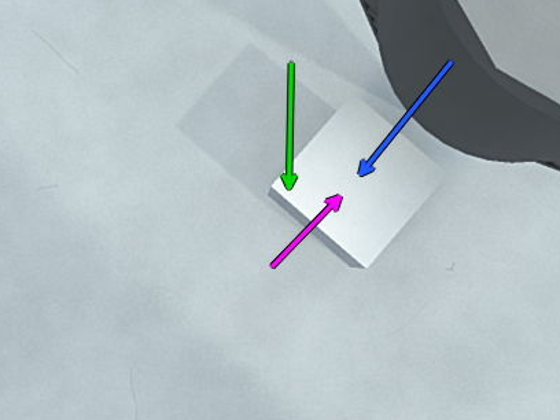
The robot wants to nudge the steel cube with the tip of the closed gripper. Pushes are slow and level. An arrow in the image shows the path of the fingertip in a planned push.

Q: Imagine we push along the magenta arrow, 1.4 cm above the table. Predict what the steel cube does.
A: It slides along with almost no turn.
